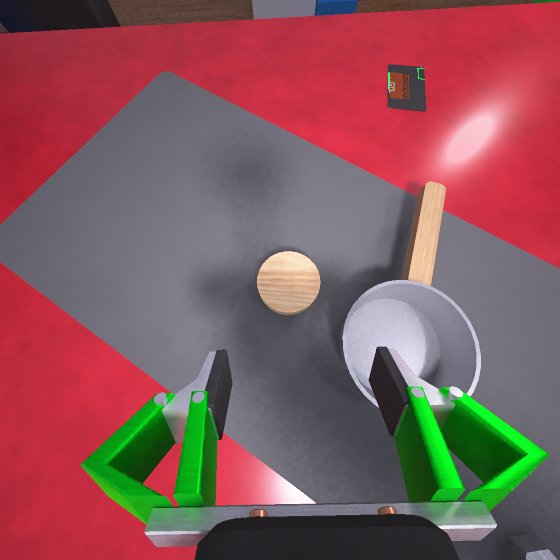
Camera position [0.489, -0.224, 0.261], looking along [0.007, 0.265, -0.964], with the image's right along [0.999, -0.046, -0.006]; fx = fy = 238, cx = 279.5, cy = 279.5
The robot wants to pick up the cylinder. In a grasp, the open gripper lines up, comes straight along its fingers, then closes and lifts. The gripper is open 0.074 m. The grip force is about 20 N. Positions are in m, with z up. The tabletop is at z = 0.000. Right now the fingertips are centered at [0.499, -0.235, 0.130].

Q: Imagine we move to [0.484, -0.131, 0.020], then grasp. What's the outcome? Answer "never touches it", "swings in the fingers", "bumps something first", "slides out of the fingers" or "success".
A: bumps something first

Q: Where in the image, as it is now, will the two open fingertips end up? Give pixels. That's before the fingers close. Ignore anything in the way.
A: [238, 256] and [306, 255]

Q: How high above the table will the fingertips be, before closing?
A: 0.020 m
